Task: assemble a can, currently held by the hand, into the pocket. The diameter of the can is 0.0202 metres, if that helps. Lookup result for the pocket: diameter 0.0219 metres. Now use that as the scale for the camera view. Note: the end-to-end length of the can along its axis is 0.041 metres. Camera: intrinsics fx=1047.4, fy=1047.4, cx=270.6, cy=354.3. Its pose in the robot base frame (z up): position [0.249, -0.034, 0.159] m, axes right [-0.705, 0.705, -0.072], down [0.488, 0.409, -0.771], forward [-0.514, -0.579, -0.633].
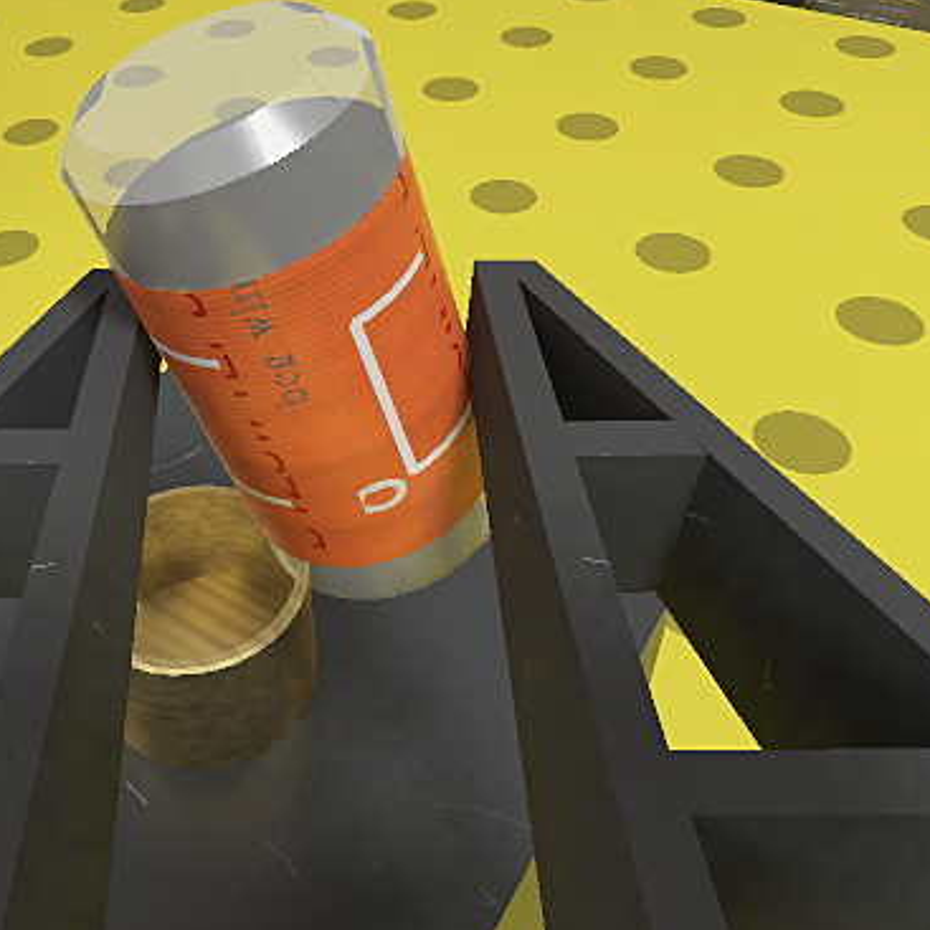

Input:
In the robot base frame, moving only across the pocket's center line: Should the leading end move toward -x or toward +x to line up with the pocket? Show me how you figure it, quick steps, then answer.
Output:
Move to the right ≈ -18.8 mm, along [-0.76, 0.65, 0.00]
Move away from the viewer ≈ 11.9 mm, along [-0.65, -0.76, 0.00]
x: -18.8 × -0.76 + 11.9 × -0.65 = 6.6 mm
So: +x
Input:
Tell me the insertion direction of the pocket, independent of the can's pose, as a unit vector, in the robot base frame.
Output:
[0.00, 0.00, -1.00]
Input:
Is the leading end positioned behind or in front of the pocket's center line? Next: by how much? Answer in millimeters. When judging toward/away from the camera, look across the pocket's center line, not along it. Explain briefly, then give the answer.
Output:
Leading end at (390, 509), pocket at (191, 569)
Gap along the axis ≈ 19.5 mm
Pushed straight in, it lands at (390, 648)
Its miss has a component of 98.5 px toward the viewer
Scale that way ≈ 8.26 px/mm
Offset = 98.5 / 8.26 = 11.9 mm
So: in front, 11.9 mm
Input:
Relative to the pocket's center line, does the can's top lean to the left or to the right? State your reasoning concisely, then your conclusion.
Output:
Leading end at (390, 509)
30 mm back along its center line: (266, 224)
If it were straight, that would be at (390, 196)
The difference has a component of 125.4 px to the left
At about 15.32 px/mm, that's 125.4 / 15.32 = 8.2 mm
Its top leans asin(8.2 / 30) = 16° that way, so its leading end points to the right
So: left
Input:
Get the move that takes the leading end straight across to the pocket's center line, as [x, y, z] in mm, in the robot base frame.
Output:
[6.4, -21.3, 0.0]
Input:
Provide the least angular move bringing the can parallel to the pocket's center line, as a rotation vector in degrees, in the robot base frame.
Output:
[-10, -12, 0]
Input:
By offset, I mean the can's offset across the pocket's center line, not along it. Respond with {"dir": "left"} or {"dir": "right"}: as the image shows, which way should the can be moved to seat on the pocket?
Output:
{"dir": "left"}
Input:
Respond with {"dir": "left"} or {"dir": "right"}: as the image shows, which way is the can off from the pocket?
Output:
{"dir": "right"}
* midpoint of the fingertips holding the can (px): (312, 306)
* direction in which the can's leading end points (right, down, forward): [0.34, 0.71, 0.62]
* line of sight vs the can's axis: 42°
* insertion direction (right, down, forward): [0.07, 0.77, 0.63]
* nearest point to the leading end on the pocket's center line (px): (165, 433)
